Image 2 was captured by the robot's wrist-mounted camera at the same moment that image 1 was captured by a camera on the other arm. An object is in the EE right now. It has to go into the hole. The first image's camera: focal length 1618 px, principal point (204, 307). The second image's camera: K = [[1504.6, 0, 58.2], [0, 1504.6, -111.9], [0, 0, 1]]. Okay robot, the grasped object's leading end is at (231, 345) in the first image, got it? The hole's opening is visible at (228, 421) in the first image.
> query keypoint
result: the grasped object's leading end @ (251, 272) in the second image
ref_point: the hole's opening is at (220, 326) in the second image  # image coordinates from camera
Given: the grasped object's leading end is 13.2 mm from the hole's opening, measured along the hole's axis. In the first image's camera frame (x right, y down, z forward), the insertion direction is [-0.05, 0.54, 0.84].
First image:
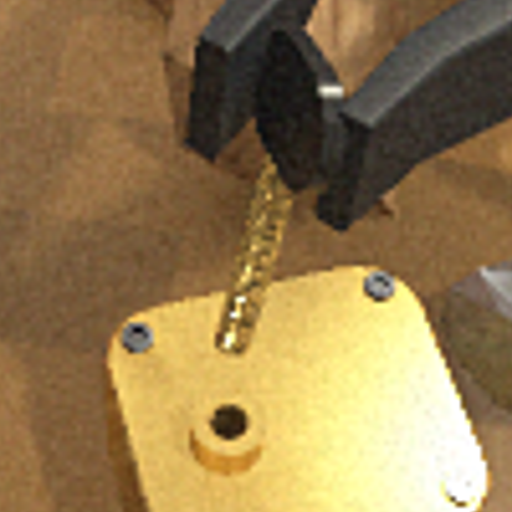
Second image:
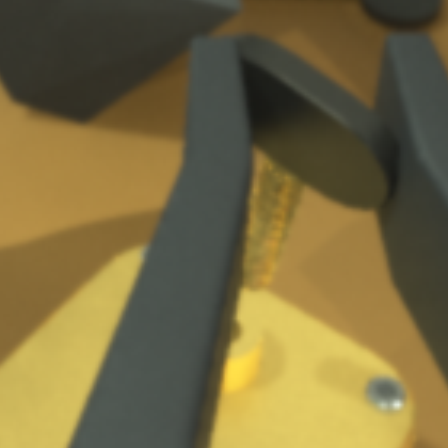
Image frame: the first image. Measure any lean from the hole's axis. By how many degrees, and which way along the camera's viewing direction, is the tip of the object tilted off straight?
19° toward the camera
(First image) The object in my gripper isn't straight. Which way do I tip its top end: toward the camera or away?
Toward the camera.
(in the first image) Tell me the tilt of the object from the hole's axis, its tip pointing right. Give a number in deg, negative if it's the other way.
-7
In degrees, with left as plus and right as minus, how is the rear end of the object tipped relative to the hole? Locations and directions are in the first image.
-7°
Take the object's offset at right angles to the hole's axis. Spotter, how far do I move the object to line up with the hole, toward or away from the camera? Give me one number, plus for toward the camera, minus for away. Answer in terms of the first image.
+4.1 mm
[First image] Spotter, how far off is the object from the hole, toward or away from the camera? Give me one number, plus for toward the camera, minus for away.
-4.1 mm
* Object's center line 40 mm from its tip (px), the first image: (304, 90)
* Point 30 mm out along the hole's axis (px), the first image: (243, 303)
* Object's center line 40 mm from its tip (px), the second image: (306, 109)
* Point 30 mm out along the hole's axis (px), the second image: (233, 148)
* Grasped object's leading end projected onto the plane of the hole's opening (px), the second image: (245, 347)
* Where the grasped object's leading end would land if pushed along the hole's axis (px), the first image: (225, 395)
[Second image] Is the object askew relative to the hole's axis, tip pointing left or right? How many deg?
Left, 5 deg
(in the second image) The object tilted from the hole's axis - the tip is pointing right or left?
Left
